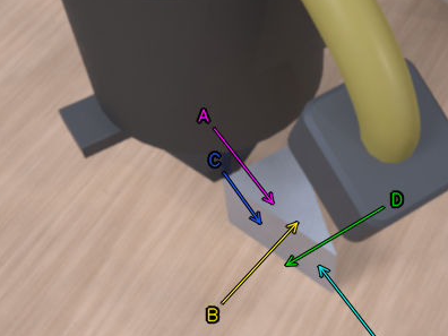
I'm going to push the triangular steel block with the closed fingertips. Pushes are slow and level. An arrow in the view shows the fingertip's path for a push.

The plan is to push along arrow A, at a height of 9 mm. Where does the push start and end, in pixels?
From (214, 128) to (272, 203)

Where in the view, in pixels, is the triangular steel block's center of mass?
(284, 212)

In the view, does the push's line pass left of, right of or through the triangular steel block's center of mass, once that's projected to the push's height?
Through it

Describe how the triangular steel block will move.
It slides along with almost no turn.
